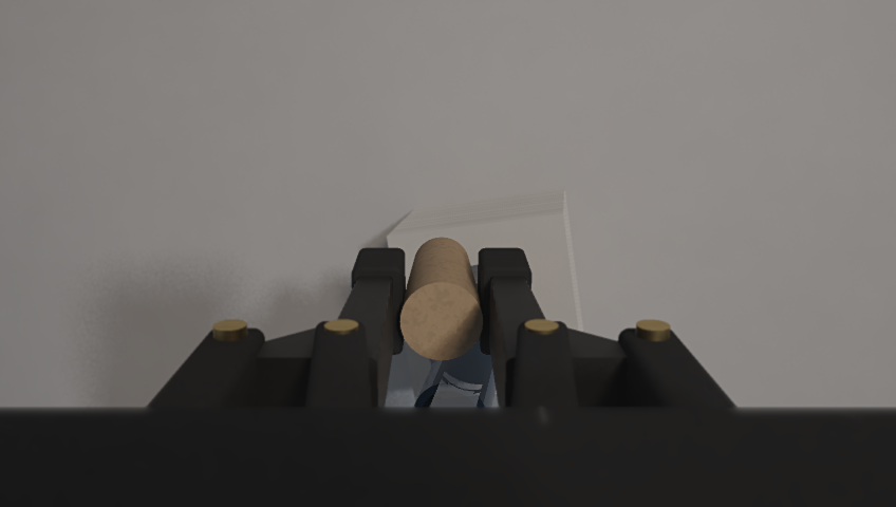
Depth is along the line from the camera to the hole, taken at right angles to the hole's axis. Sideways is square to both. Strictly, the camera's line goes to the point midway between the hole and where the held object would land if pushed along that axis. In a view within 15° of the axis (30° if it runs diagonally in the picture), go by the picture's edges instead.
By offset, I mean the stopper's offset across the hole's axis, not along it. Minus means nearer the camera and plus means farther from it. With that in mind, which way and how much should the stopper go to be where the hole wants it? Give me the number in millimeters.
+36 mm
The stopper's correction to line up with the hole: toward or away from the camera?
Away
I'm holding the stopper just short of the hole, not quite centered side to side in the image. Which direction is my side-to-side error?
Leftward.
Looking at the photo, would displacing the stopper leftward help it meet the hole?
No
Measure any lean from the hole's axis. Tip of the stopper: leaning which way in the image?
Left
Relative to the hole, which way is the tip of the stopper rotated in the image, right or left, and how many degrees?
Left, 9 degrees
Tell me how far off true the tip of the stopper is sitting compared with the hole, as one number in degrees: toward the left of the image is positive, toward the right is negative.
9°
